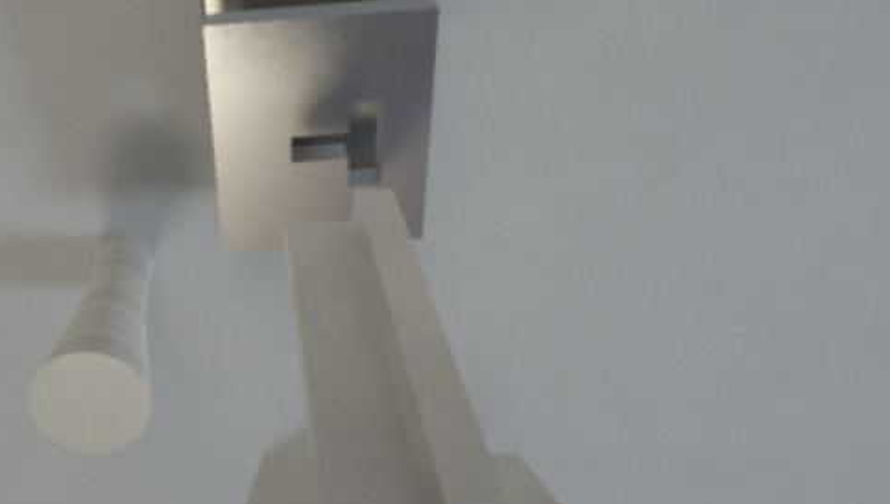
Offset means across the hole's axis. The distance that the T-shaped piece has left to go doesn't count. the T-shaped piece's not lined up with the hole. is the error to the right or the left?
to the left
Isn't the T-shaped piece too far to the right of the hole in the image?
No
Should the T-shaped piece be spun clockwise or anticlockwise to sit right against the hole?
anticlockwise
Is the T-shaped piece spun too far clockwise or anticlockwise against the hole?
clockwise
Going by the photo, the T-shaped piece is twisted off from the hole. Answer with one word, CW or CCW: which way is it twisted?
CW
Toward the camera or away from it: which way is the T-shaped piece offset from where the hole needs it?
Away
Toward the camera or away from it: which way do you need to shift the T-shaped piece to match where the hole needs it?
Toward
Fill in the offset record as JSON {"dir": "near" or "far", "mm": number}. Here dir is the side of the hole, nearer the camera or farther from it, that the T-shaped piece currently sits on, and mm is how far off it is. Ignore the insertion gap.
{"dir": "far", "mm": 2}
